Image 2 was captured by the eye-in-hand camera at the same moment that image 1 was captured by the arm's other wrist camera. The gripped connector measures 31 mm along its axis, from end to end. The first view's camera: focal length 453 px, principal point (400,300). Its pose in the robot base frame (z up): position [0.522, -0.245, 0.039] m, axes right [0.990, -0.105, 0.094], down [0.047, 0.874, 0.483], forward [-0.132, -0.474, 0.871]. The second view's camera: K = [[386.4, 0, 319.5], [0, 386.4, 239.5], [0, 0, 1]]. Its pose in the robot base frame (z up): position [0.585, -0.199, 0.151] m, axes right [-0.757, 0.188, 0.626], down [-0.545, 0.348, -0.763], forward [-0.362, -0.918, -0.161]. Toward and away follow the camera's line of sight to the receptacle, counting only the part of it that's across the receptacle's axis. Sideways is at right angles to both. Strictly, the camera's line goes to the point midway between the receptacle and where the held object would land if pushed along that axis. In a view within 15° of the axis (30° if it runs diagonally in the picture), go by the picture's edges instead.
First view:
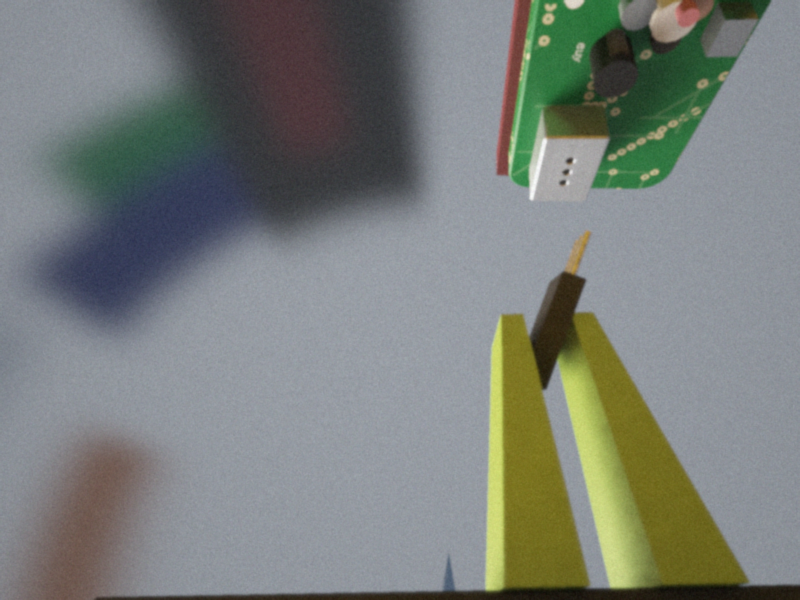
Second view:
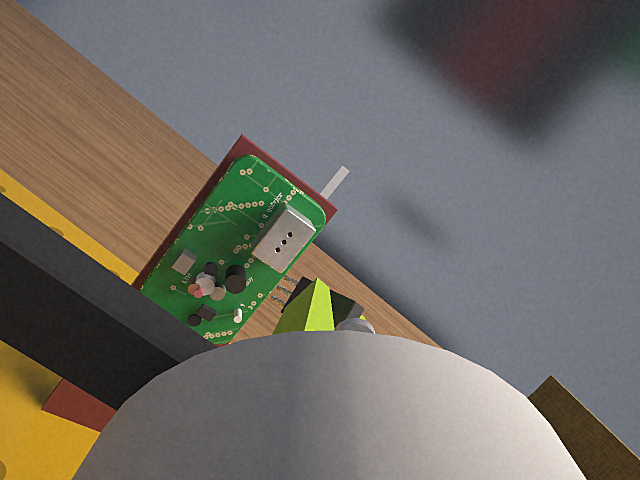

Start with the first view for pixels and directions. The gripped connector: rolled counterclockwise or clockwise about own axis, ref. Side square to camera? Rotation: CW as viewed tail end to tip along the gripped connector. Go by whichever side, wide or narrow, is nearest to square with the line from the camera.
clockwise
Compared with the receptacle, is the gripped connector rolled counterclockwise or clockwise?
clockwise
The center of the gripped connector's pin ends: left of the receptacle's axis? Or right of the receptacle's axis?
right
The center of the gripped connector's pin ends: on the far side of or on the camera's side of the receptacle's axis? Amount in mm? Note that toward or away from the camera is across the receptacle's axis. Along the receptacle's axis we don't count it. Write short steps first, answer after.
The first view: tip at (582,236), receptacle at (566,172)
The second view: tip at (278,287), receptacle at (283,242)
Let g be the gap along the axis, d the offset away from the first view's camera, and s the offset to the right in the first view
s ≈ 1.9 mm
In the first view it looks 12.7 mm out along the axis: 0.73 g + 0.69 d - 0.01 s = 12.7
In the second view it looks 12.3 mm out along the axis: 0.37 g - 0.75 d - 0.55 s = 12.3
Solving: g = 23.4 mm, d = -6.3 mm
Answer: camera's side, 6.3 mm
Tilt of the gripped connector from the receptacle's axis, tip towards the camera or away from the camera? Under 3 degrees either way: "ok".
towards
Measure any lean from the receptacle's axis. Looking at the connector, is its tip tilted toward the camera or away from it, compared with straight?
toward
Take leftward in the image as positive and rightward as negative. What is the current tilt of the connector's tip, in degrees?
-23°
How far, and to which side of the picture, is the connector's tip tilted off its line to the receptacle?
23° to the right
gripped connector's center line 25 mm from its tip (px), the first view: (539,356)
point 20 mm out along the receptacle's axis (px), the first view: (573,242)
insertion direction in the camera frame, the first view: [0.10, -0.87, 0.47]
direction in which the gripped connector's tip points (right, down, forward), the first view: [0.37, -0.93, 0.07]
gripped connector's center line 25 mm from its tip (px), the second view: (332,317)
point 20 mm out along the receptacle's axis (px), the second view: (290,265)
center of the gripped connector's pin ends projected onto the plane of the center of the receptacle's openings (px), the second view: (272,256)
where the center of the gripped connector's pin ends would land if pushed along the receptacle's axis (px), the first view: (573,151)
